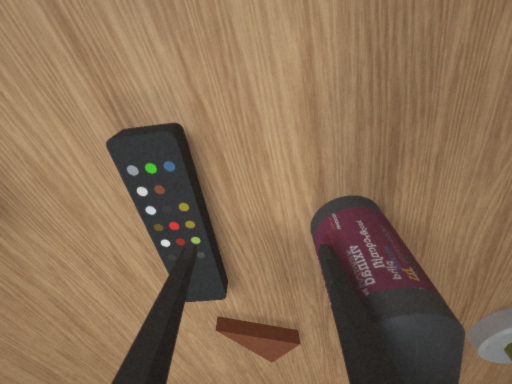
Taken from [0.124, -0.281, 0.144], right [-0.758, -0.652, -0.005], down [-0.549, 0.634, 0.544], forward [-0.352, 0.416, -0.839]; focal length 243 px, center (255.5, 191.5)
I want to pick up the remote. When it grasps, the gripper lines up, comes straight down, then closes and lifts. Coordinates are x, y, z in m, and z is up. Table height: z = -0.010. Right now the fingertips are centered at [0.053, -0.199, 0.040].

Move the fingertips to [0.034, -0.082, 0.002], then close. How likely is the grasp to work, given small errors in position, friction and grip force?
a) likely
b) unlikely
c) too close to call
c

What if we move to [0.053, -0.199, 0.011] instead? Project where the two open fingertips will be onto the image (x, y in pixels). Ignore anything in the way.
[205, 218] and [309, 217]
